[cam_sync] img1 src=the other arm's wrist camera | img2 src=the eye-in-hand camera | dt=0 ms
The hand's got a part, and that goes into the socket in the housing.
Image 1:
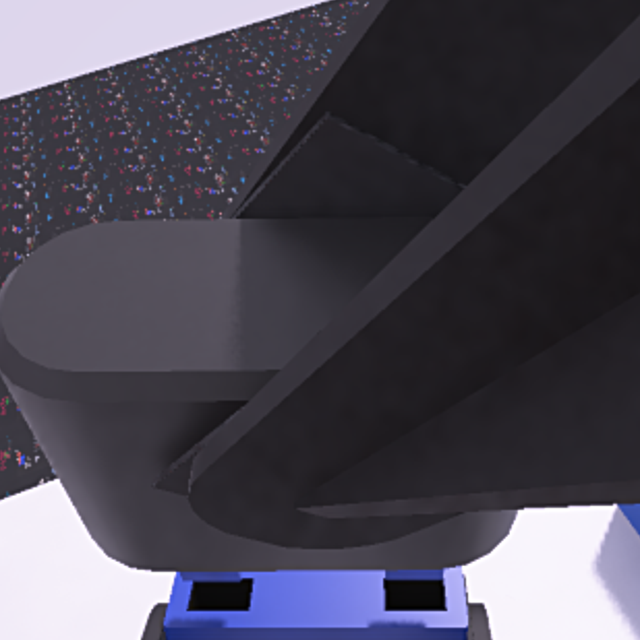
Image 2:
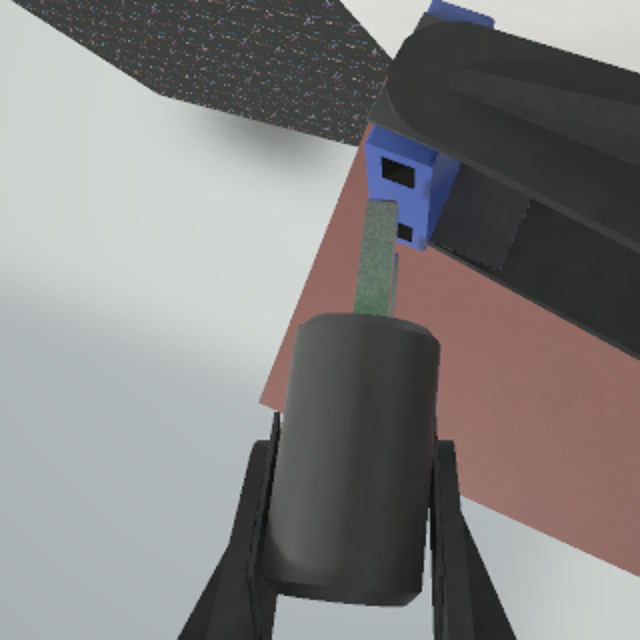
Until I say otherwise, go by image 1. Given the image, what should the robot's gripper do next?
Tilt the part's rear end 2° right and 16° away from the camera, pivoting on its tip. Then guide it straight in.
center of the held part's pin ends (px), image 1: [313, 564]
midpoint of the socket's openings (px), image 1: [317, 594]
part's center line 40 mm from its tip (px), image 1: [280, 335]
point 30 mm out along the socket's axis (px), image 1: [307, 383]
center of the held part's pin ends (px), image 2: [385, 233]
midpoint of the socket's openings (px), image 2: [398, 204]
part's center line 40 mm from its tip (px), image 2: [351, 542]
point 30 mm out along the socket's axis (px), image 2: [311, 403]
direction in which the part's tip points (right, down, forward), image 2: [0.10, -0.91, 0.40]
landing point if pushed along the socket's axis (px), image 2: [397, 204]
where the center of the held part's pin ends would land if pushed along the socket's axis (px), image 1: [315, 593]

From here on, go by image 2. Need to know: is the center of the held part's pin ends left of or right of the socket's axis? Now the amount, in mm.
0 mm
